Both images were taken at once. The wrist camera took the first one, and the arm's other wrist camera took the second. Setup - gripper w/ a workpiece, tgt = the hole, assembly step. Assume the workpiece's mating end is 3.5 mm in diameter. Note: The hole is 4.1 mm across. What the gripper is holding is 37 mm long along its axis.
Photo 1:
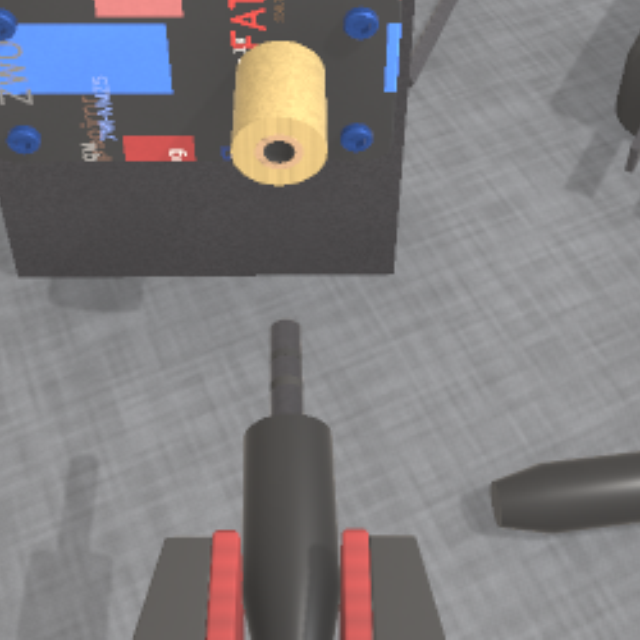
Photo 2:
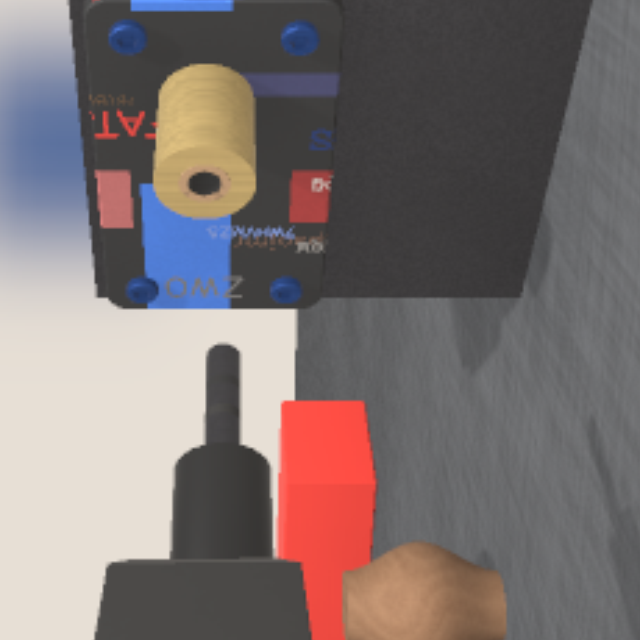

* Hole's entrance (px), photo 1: x=279, y=152
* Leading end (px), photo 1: x=285, y=325
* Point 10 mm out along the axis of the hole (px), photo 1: x=278, y=210
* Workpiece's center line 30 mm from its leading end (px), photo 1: x=291, y=598
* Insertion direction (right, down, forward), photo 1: [-0.02, -0.63, 0.78]
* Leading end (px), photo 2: x=223, y=350
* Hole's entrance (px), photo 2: x=204, y=183
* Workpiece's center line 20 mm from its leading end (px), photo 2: x=222, y=530
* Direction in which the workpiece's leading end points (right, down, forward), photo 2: [-0.01, -0.60, 0.80]
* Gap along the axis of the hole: 25 mm
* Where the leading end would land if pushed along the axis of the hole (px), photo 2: x=224, y=177
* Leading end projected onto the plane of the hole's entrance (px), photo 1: x=286, y=164
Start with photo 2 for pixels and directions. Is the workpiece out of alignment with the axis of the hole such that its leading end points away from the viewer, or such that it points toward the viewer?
Away
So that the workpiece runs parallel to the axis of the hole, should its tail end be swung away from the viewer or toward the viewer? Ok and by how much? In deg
Away, 2°
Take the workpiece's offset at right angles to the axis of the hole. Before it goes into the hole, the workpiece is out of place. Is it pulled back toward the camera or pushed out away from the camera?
Pulled back
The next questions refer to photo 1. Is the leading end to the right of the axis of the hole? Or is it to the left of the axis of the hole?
Right
